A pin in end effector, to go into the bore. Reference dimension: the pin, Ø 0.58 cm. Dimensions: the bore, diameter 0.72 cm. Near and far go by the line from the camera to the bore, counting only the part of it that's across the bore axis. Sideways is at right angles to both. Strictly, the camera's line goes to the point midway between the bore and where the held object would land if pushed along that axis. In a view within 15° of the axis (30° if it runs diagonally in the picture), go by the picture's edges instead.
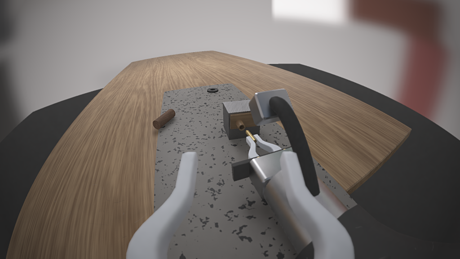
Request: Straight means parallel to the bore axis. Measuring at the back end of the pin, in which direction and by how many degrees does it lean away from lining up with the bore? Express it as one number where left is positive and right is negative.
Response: -5°
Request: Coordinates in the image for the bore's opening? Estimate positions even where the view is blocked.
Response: (241, 127)
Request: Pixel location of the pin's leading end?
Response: (246, 131)
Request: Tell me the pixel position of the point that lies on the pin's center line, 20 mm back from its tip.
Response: (251, 137)
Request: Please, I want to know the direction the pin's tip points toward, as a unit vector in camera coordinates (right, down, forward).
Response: [-0.30, -0.47, 0.83]
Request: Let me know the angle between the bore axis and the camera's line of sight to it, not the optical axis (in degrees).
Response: 34 deg
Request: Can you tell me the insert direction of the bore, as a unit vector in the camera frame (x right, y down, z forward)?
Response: [-0.22, -0.49, 0.84]
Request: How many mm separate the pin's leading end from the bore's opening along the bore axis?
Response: Hard to tell at this size: probably 4 to 32 mm. A closer look would settle it.
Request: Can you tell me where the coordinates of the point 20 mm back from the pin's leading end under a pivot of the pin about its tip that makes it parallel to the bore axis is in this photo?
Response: (250, 138)
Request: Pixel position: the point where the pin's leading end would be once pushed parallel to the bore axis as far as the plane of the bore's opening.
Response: (244, 127)
